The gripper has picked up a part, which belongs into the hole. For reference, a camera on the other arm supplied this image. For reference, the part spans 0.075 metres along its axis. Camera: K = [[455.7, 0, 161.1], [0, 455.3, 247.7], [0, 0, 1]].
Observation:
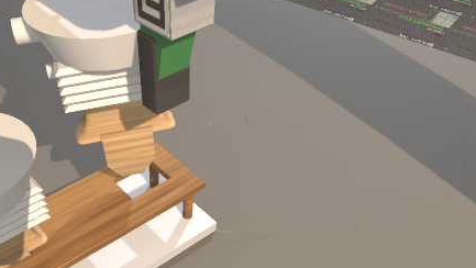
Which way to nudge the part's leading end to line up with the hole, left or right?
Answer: right
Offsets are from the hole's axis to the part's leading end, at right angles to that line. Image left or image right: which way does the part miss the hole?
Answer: Image left
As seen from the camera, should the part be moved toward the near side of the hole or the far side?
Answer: far
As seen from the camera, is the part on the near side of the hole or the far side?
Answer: near
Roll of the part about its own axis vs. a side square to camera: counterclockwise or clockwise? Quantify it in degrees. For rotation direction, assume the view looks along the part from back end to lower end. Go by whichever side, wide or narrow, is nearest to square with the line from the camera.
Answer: counterclockwise, 3.3°
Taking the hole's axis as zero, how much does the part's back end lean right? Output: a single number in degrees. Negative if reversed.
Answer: -3.5
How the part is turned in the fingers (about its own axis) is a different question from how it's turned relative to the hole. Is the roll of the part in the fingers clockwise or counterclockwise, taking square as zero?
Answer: clockwise
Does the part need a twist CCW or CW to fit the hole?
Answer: It needs a 26.5° twist CCW.
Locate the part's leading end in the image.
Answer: [131, 169]
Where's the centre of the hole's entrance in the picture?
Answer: [141, 178]
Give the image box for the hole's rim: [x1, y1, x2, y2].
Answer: [112, 159, 170, 198]
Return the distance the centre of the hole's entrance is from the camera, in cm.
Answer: 21.9 cm
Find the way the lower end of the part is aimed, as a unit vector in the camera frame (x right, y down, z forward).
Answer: [0.07, 0.61, 0.79]
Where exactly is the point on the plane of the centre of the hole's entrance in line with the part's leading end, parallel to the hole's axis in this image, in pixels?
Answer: [132, 181]
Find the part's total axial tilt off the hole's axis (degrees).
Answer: 3.5°
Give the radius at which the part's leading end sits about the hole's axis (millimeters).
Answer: 5 mm
